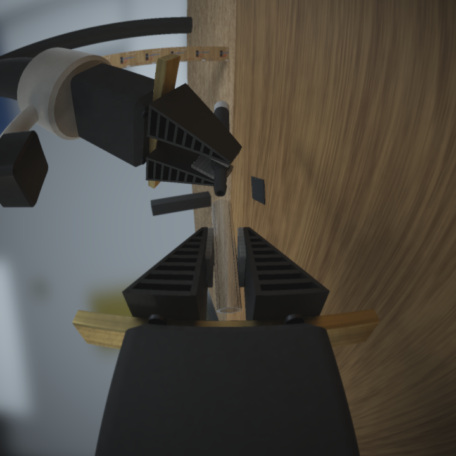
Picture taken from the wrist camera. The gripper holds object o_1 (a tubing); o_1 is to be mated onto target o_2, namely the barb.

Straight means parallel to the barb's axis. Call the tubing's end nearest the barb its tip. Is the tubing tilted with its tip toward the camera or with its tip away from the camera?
It's tilted 2° with its tip away from the camera.
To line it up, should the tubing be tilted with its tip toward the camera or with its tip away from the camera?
Tilt it 2° with its tip toward the camera.
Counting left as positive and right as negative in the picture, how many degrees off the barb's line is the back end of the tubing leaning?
-4°
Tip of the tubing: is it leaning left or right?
Left.
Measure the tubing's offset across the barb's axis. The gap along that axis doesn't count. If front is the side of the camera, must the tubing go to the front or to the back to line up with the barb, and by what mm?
To the front, 1.4 mm.
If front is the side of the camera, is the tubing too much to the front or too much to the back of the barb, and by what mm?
Too much to the back, 1.4 mm.
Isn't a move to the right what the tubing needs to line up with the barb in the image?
No
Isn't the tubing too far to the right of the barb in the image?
Yes
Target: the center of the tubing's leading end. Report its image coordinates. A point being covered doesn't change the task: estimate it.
(221, 205)
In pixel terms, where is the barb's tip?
(220, 193)
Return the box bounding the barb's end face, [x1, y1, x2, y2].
[214, 189, 225, 196]
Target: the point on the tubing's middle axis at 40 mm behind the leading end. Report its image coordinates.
(227, 286)
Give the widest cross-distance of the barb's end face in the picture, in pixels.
11 px
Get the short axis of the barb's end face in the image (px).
7 px
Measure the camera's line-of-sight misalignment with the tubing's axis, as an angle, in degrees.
52°
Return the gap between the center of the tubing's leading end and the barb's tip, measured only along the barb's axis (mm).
6.4 mm
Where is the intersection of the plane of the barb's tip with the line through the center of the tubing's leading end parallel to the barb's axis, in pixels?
(221, 195)
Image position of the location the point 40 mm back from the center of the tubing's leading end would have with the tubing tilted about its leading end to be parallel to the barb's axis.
(221, 287)
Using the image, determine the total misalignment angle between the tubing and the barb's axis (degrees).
4°
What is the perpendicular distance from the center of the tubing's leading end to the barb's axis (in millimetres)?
1.6 mm
